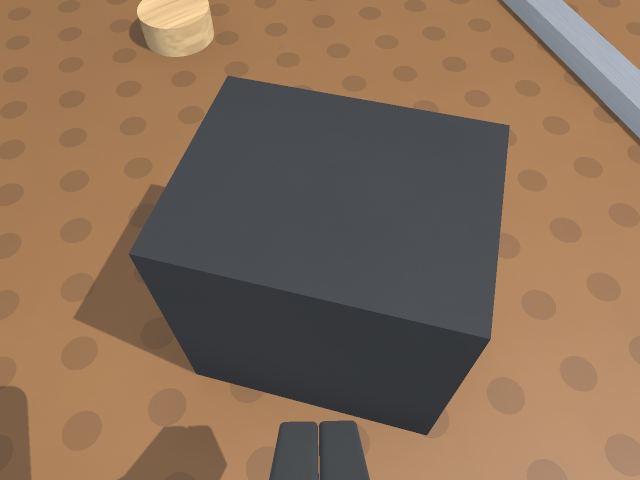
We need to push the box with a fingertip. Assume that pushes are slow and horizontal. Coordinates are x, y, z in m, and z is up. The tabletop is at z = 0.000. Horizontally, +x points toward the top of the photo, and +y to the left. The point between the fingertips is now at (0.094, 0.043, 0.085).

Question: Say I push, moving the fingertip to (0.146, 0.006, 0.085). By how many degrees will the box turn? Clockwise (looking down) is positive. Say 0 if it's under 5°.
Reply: -25

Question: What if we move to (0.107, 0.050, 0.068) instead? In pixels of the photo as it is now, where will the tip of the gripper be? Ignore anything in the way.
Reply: (292, 420)

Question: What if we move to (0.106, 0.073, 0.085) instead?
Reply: (201, 404)
